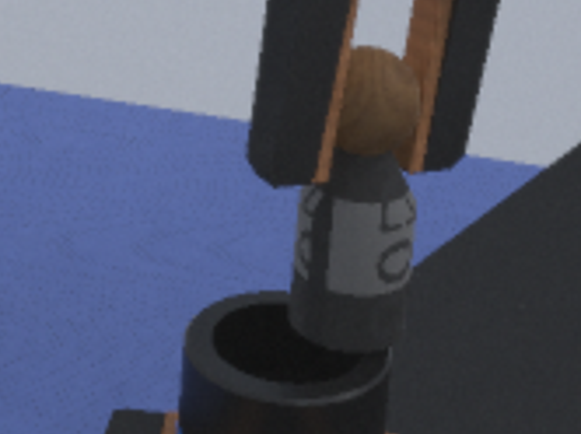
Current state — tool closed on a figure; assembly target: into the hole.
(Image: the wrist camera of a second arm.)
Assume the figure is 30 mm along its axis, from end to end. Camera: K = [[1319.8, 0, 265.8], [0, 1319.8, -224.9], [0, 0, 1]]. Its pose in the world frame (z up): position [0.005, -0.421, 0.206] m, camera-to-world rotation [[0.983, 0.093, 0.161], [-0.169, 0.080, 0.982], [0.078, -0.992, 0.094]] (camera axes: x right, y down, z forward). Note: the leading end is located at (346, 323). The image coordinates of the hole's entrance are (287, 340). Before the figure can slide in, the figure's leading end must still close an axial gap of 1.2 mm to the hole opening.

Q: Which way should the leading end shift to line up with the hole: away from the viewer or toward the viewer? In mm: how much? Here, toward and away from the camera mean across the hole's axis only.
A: 3 mm toward
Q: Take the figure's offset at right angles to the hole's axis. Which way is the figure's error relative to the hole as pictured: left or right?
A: Right
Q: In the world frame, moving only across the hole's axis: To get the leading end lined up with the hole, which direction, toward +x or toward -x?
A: -x
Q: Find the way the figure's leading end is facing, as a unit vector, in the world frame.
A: [0.03, 0.21, -0.98]
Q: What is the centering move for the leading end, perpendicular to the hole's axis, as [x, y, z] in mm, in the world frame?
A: [-6.5, -1.1, -0.5]
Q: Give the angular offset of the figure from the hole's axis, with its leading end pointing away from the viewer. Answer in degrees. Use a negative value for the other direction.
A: 0.7
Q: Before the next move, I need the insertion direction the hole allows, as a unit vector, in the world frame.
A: [0.04, 0.20, -0.98]
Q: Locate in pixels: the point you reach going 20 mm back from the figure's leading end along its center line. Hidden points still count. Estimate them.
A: (363, 144)
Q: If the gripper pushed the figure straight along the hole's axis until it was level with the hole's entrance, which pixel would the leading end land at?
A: (345, 334)
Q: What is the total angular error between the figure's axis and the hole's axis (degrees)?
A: 0.9
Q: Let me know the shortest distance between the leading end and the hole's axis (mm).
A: 7
